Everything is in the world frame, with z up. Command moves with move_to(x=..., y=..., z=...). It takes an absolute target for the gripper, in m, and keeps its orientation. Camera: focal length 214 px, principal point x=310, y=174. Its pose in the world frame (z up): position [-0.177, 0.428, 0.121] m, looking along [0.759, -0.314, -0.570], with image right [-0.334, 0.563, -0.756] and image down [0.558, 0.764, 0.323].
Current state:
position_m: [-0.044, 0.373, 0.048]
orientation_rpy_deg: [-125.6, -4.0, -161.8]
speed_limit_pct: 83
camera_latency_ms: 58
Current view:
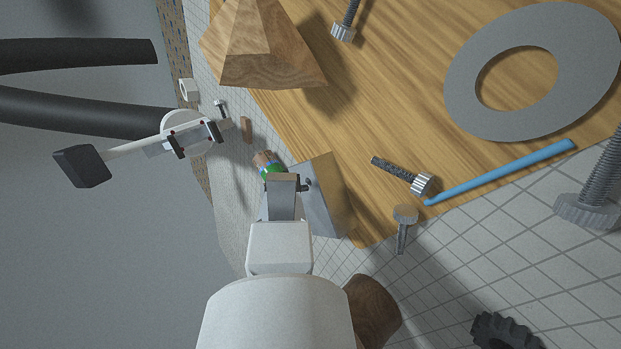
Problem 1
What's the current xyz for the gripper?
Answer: [-0.044, 0.373, 0.048]

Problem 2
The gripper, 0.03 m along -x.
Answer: move_to(x=-0.074, y=0.373, z=0.048)
